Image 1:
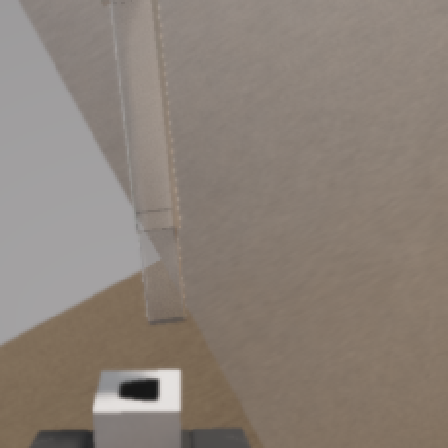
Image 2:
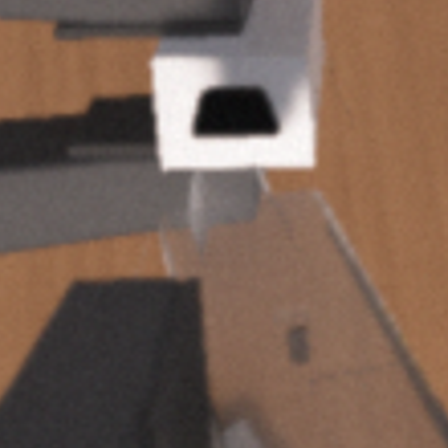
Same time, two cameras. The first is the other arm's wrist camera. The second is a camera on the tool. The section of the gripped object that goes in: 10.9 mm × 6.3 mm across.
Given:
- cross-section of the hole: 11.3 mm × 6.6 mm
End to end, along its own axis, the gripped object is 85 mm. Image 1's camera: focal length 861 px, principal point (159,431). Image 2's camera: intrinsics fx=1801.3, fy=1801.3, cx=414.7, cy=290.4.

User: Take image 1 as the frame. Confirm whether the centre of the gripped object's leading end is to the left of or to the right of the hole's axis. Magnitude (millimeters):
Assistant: Right, 5.1 mm
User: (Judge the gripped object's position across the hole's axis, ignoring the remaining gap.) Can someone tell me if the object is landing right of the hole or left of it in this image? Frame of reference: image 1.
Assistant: It's landing right of it.
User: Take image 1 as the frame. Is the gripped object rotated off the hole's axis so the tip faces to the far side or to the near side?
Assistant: Near side
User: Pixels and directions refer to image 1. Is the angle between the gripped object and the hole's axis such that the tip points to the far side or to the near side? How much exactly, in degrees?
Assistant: Near side, 12°
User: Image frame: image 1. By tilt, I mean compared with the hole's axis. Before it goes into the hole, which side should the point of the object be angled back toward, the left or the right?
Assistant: It should be angled back toward the left.
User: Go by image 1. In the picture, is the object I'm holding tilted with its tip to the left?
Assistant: No
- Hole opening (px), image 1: (138,389)
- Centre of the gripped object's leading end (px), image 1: (166,321)
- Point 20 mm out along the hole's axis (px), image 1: (135,277)
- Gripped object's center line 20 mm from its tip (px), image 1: (153,199)
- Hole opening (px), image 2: (234,112)
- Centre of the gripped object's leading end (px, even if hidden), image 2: (228,189)
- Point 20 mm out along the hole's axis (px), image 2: (220,174)
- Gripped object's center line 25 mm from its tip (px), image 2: (256,257)
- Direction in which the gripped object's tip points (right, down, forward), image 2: [-0.22, -0.34, 0.91]
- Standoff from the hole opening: 12.4 mm
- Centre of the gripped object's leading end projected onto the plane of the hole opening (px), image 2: (236,150)
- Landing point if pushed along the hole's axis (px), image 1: (168,389)
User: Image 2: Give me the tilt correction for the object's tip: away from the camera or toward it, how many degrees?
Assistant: Toward the camera, 8°
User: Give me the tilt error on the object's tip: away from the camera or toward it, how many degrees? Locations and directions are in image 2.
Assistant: Away from the camera, 8°
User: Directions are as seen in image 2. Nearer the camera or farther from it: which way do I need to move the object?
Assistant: Nearer the camera.
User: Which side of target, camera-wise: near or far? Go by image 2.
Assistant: Far.
